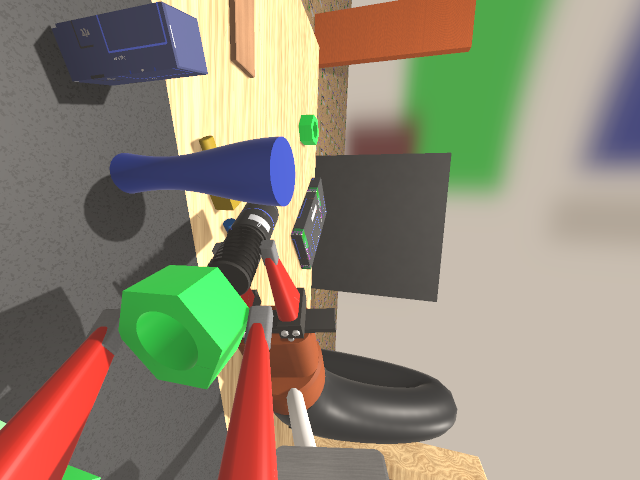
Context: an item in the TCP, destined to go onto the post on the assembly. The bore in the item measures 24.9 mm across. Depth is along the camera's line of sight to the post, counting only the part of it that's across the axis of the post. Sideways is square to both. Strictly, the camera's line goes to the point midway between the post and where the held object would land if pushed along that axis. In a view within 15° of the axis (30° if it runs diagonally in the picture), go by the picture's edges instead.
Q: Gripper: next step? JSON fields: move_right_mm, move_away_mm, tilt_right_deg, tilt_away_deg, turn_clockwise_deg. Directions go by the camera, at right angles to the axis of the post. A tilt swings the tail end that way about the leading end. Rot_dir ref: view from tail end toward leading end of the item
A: {"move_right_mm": 2.7, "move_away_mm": 4.1, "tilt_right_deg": 16, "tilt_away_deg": 3, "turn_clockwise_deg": 0}
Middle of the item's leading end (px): (205, 308)
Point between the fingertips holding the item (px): (191, 312)
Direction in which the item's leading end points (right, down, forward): [0.27, -0.36, 0.89]
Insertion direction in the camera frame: [0.05, -0.54, 0.84]
